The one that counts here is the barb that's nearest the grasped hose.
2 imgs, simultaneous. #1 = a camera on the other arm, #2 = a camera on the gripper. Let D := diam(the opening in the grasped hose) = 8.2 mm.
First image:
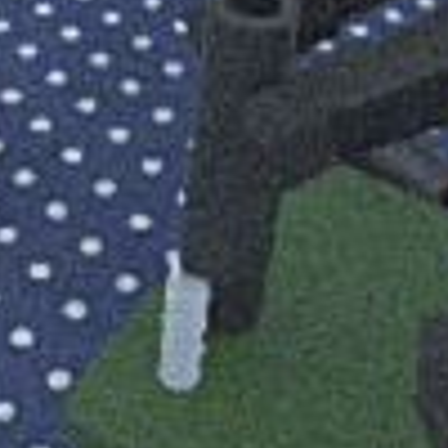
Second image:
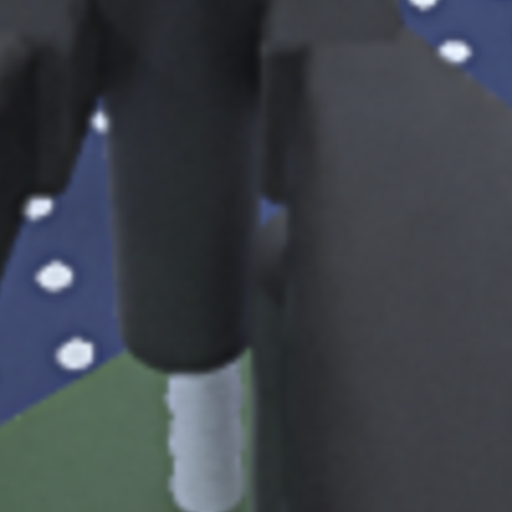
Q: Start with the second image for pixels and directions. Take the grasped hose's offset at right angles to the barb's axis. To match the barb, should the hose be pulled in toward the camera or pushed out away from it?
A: Pushed out

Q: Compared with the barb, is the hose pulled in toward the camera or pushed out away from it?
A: Pulled in

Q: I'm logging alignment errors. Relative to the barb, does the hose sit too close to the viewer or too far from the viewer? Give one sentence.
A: It sits too close to the viewer.

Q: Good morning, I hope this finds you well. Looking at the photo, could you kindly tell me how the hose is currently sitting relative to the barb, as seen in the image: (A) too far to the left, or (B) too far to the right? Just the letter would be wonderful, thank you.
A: A

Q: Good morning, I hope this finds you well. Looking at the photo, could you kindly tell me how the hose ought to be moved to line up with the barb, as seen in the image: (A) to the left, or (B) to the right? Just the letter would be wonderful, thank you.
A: B
